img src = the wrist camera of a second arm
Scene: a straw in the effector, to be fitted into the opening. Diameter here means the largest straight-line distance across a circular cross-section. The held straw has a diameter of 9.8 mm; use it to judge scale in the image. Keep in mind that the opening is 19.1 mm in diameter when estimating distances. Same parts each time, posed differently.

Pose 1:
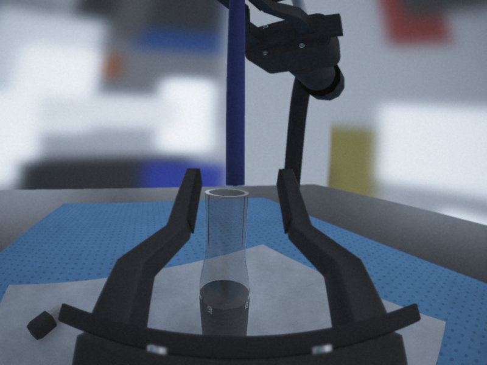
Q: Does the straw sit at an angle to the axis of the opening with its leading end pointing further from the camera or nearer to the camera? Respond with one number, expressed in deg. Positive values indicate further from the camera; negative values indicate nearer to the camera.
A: -2
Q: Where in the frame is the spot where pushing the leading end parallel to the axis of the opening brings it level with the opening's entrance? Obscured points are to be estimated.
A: x=234, y=193

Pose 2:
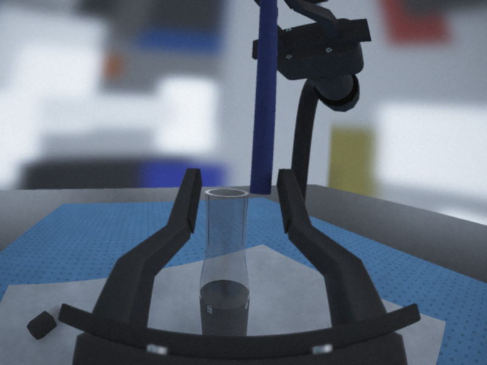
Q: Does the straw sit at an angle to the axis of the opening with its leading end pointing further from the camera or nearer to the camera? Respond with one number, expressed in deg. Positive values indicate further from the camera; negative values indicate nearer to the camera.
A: -4
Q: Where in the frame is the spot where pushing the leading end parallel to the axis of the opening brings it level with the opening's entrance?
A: x=259, y=199

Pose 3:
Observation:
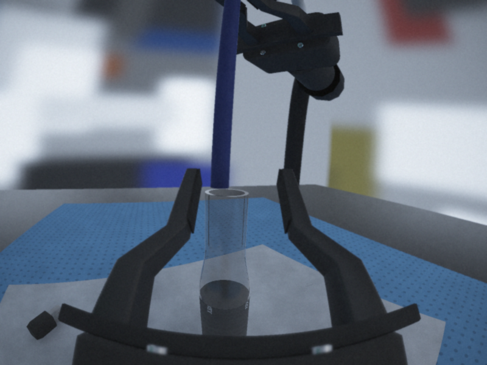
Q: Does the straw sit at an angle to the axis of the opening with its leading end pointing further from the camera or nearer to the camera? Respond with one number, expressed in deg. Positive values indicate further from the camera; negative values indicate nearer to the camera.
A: 0
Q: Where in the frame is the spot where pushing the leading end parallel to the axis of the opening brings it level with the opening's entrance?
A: x=219, y=191

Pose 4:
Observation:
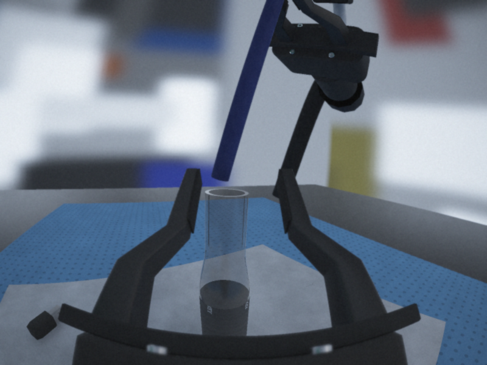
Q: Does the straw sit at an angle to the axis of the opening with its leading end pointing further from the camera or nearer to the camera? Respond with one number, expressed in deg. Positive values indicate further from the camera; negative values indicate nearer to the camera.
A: 6
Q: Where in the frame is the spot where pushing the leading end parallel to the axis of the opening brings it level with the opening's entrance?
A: x=219, y=191

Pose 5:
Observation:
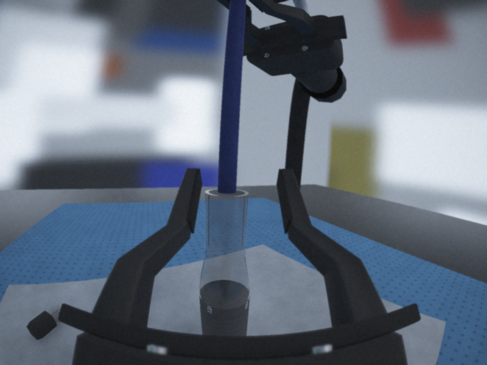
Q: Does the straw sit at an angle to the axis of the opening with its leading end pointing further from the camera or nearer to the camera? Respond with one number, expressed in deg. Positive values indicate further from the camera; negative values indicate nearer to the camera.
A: 0
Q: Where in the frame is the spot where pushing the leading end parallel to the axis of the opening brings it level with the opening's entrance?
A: x=226, y=192

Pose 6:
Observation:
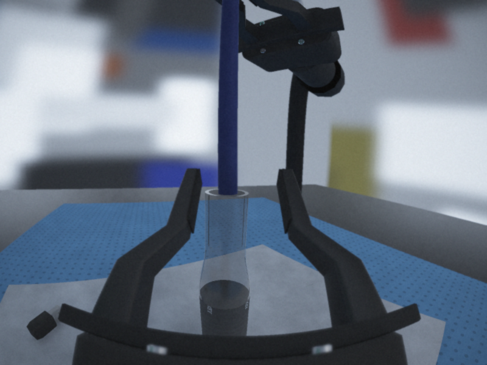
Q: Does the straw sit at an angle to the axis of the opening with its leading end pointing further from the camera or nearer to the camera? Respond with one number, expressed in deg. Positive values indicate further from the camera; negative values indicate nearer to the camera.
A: 0
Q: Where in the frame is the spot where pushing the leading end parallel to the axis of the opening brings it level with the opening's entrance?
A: x=227, y=194

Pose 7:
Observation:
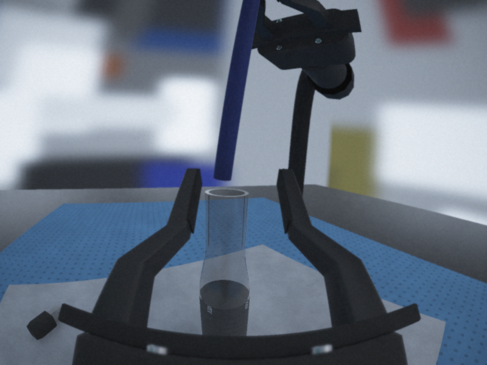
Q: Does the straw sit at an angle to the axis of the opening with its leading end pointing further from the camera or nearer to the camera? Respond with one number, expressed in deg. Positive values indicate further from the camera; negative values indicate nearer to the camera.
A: 5
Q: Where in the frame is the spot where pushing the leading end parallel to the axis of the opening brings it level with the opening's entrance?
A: x=221, y=190

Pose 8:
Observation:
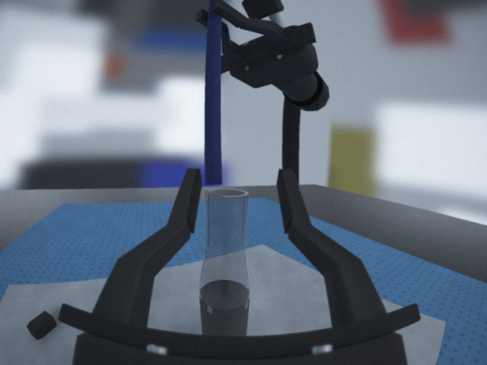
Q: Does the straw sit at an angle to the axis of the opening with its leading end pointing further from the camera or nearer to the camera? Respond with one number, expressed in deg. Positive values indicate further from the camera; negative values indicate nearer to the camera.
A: -7
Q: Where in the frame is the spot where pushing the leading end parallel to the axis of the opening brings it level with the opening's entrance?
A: x=213, y=188
